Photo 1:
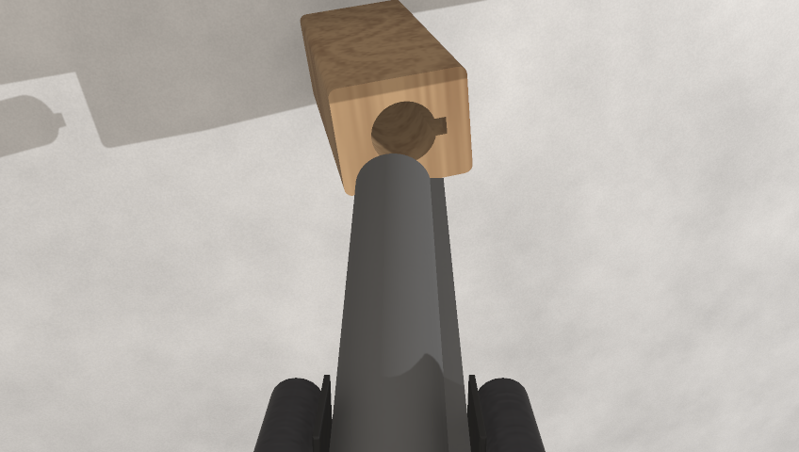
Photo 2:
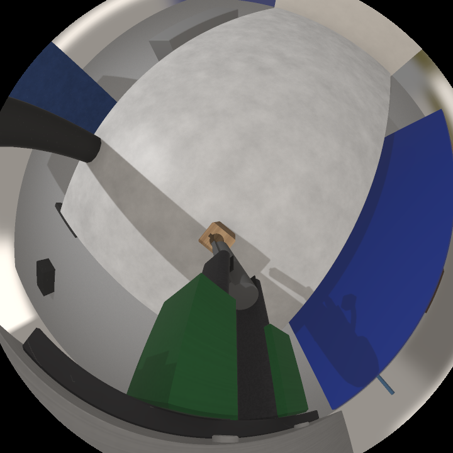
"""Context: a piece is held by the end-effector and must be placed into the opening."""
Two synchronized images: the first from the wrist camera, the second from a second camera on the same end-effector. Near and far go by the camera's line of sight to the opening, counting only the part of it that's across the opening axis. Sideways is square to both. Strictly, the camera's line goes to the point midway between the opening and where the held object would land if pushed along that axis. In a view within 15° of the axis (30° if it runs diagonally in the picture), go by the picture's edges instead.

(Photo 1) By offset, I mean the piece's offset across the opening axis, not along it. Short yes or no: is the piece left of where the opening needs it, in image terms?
Yes
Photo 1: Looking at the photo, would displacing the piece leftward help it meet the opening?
No
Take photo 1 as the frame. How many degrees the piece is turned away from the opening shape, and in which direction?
6° clockwise
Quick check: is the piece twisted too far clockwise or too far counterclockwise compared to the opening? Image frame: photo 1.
clockwise
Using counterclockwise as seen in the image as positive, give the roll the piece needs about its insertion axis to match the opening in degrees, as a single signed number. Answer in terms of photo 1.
6
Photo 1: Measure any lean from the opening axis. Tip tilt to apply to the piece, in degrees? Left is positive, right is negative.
+13°
